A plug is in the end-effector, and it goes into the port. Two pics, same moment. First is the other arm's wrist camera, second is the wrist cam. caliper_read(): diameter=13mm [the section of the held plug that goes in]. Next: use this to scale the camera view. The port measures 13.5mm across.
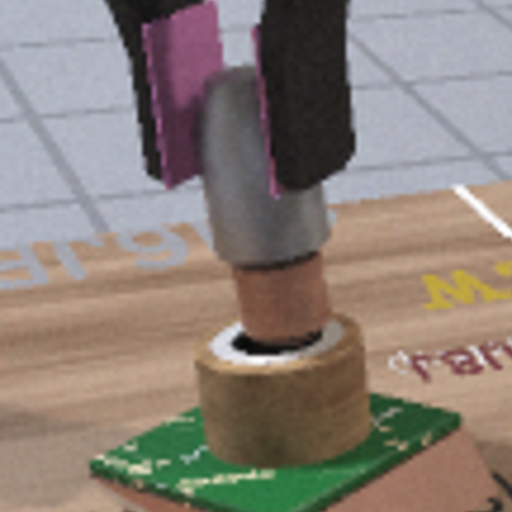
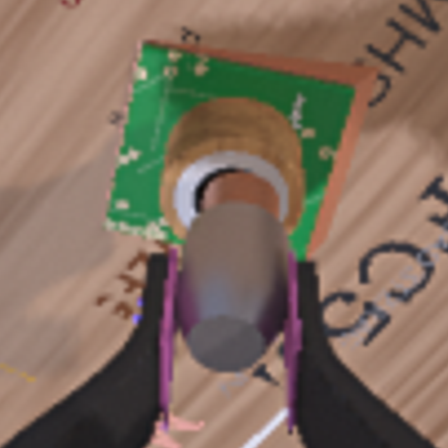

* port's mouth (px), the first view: (277, 338)
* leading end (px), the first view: (289, 335)
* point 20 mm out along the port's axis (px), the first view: (260, 206)
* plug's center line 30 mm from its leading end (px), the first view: (253, 134)
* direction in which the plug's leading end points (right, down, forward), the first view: [0.15, 0.91, 0.38]
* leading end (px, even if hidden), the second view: (242, 198)
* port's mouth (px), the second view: (232, 200)
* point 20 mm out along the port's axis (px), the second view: (229, 268)
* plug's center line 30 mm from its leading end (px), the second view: (230, 307)
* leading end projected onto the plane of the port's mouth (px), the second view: (242, 196)
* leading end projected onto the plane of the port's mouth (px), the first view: (290, 337)

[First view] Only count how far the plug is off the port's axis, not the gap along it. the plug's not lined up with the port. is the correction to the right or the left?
to the left

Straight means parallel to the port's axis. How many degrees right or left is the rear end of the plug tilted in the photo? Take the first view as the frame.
3° left.

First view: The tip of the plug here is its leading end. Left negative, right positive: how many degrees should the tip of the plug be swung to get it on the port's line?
-3°
